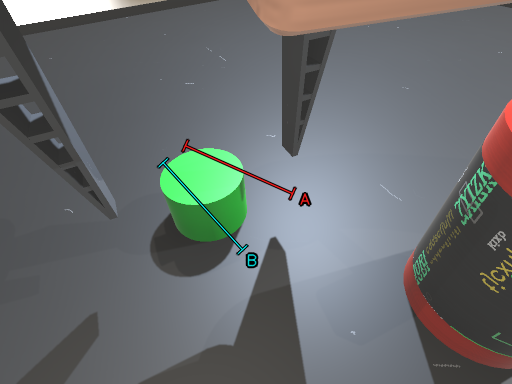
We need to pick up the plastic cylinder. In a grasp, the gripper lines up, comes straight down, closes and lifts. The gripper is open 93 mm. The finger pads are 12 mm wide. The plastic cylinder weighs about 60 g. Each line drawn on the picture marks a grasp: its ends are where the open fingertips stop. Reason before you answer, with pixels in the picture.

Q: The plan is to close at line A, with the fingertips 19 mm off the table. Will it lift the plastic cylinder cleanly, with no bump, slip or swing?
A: Open fingertips: (185, 145) and (292, 193)
Way in: clear.
The fingers overlap it by 15 mm from their tips.
They meet a corner or a slope.
That's too steep for friction to hold.
Answer: No.
